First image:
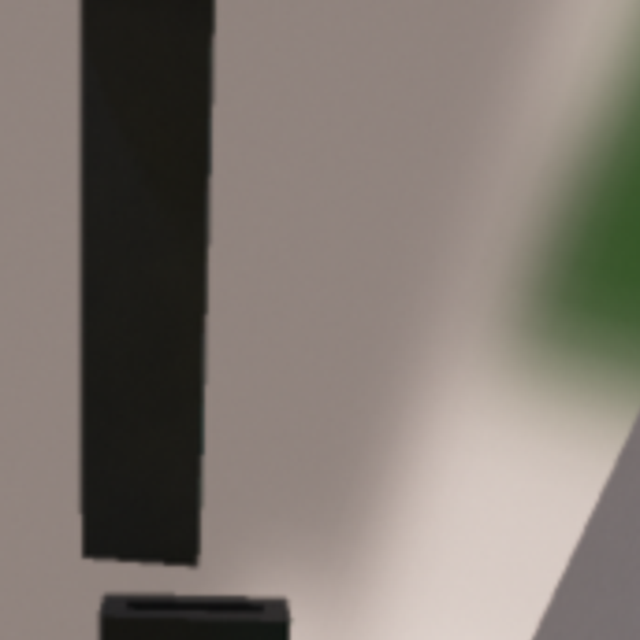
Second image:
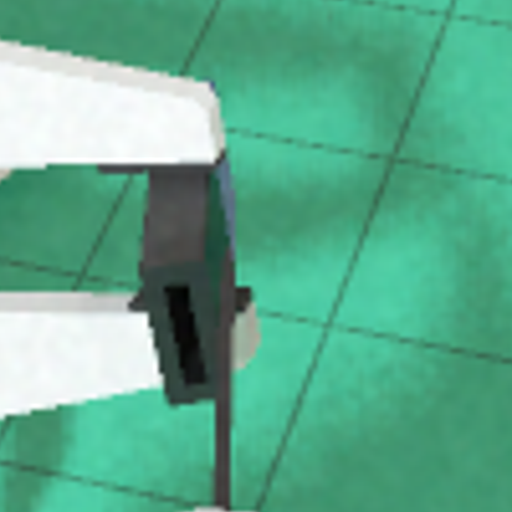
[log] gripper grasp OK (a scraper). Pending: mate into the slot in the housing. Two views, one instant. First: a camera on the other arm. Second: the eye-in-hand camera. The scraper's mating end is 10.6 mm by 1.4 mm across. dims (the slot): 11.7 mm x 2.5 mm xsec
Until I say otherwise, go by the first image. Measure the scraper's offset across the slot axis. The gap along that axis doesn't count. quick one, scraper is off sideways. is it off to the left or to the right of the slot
to the left
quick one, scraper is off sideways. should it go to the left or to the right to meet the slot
to the right
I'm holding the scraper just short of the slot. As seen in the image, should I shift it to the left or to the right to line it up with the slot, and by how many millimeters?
To the right, 4.8 mm
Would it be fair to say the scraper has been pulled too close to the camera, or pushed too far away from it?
pushed
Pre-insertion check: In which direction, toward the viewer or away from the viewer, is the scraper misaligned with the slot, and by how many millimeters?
Away from the viewer, 5.3 mm
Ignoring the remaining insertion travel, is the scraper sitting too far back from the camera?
Yes.
